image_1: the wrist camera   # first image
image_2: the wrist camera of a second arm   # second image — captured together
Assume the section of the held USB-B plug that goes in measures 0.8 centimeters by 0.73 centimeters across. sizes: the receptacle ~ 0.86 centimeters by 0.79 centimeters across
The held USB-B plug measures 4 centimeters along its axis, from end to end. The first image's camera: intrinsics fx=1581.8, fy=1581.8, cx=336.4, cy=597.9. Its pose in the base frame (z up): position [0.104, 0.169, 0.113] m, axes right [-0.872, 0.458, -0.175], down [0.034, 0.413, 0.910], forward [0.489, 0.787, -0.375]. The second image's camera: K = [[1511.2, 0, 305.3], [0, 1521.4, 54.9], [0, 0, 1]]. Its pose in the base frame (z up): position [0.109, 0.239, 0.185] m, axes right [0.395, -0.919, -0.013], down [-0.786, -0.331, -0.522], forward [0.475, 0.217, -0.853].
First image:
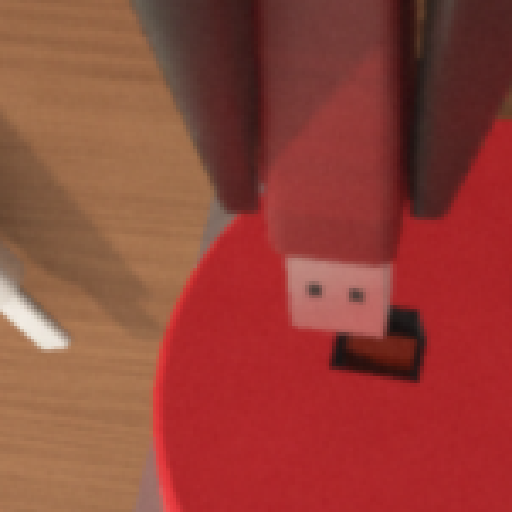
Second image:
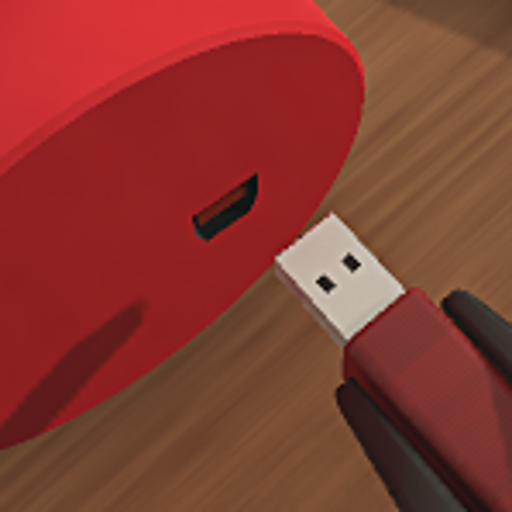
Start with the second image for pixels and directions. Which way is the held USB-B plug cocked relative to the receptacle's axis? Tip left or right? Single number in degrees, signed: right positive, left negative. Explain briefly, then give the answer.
Tip at (302, 246)
30 mm back along its center line: (497, 462)
If it were straight, that would be at (487, 468)
The difference has a component of 11.7 px right
At about 10.13 px/mm, that's 11.7 / 10.13 = 1.2 mm
Its rear end leans asin(1.2 / 30) = 2° that way, so its tip points left
So: -2
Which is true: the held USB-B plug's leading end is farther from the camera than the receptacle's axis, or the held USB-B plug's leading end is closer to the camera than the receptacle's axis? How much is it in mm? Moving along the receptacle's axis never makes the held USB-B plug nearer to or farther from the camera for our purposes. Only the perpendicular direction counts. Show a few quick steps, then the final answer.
The second image: tip at (302, 246), receptacle at (226, 210)
The first image: tip at (344, 298), receptacle at (380, 339)
Let g be the gap along the axis, d the offset away from the second image's camera, and s the offset to the right in the second image
s ≈ 3.8 mm
In the second image it looks 8.1 mm out along the axis: 0.92 g + 0.38 d = 8.1
In the first image it looks 3.2 mm out along the axis: 0.52 g + 0.84 d - 0.14 s = 3.2
Solving: g = 9.4 mm, d = -1.4 mm
So: Closer, 1.4 mm
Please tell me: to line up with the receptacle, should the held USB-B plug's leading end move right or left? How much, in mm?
Left, 3.8 mm
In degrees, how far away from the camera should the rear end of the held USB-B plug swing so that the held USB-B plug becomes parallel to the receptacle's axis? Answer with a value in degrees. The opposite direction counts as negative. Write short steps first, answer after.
If it were straight, the held USB-B plug would be seen about 70° from end-on
It's seen about 74° from end-on
Its rear end leans 74 - 70 = 4° farther from the camera, so its tip points closer to the camera
So: -4
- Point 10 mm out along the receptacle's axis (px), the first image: (386, 279)
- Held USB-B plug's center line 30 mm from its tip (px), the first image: (337, 40)
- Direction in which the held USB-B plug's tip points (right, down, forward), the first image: [0.02, 0.44, 0.90]
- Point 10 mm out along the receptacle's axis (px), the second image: (281, 277)
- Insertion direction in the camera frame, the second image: [-0.61, -0.67, 0.42]
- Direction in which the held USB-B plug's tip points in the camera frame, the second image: [-0.65, -0.67, 0.35]
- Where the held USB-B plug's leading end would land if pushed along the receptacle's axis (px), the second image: (250, 184)
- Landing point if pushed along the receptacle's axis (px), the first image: (341, 354)
